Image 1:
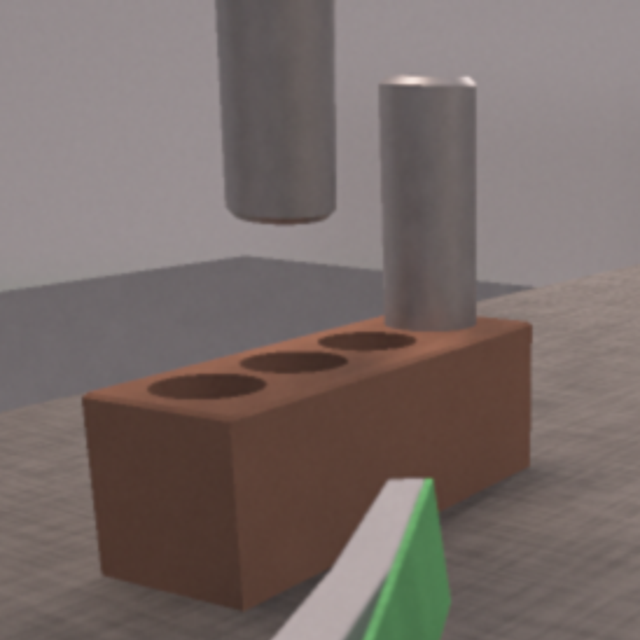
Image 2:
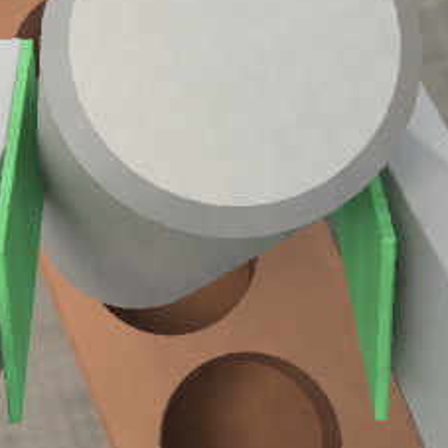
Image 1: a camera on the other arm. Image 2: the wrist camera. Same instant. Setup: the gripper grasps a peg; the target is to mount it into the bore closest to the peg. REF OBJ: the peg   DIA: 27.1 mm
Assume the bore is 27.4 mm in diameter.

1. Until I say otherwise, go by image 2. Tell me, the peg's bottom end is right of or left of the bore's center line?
Left
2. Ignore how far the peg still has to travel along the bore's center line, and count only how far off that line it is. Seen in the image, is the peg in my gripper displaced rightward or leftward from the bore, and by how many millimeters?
Leftward, 4.3 mm
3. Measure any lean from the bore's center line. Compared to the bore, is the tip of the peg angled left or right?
Left.
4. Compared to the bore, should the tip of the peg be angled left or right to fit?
Right.
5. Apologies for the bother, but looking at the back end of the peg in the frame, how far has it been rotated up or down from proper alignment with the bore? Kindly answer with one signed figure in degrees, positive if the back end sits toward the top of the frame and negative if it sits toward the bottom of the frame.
-2°
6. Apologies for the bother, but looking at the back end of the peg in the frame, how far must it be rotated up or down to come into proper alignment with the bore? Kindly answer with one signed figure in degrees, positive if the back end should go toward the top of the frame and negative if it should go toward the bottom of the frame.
+2°
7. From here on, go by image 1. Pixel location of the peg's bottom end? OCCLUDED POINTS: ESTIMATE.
x=281, y=215
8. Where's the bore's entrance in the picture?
x=293, y=361
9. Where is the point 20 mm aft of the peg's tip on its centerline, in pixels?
x=279, y=130
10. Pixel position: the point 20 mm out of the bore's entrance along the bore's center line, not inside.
x=289, y=281
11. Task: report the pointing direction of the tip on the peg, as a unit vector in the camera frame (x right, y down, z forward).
[-0.05, 0.90, 0.44]
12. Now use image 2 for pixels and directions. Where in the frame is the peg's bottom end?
x=134, y=208
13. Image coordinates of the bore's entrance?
x=169, y=247
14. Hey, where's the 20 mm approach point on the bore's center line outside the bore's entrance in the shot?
x=167, y=231
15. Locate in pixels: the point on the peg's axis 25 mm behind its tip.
x=149, y=183
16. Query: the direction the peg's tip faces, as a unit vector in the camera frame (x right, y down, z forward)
[0.05, 0.16, 0.99]
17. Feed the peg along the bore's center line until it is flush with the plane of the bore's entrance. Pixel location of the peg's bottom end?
x=141, y=240
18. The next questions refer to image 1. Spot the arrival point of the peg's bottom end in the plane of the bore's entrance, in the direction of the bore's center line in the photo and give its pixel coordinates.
x=289, y=358
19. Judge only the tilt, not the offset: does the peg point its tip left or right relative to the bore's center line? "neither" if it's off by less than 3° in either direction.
neither
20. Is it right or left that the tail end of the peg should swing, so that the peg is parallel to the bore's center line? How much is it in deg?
1° left
